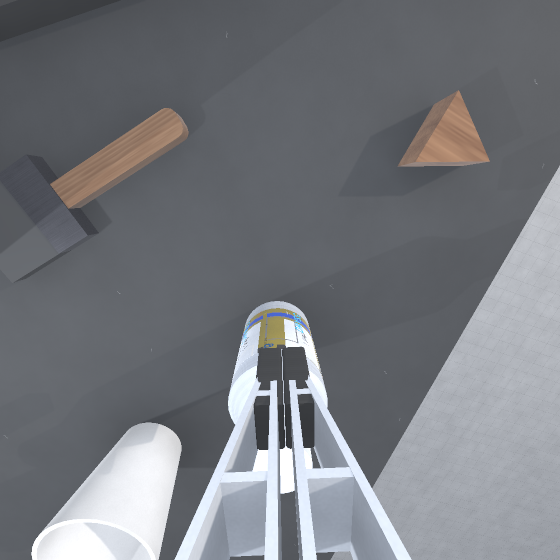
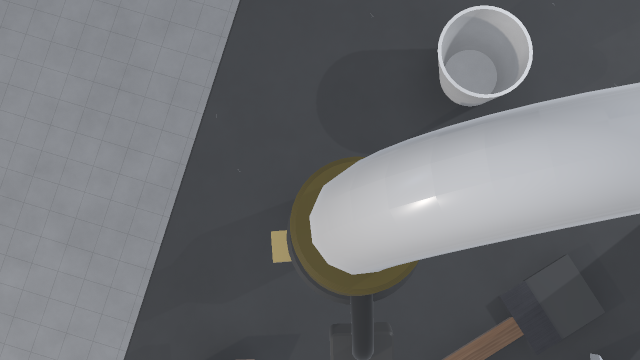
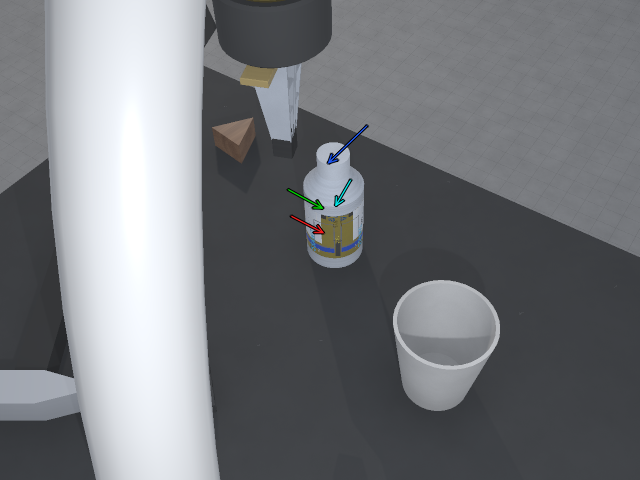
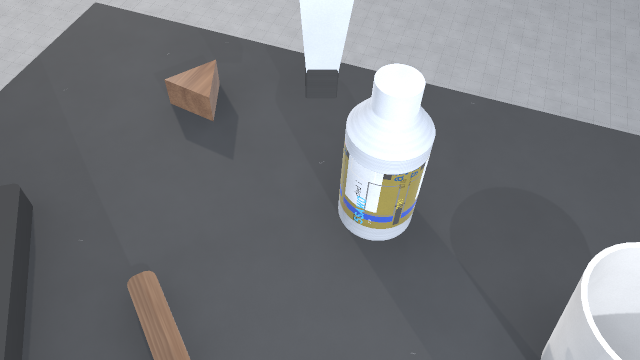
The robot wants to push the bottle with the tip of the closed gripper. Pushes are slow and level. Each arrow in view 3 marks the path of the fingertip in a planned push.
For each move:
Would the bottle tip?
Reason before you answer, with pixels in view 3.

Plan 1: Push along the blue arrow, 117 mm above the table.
Center of mass: (334, 210)
Path: (366, 125) to (328, 162)
The push is 117 mm up, and the edge of the base is 27 mm past the center of mass.
Tipping takes table friction over about 0.2, and most tables have more.
Answer: Yes
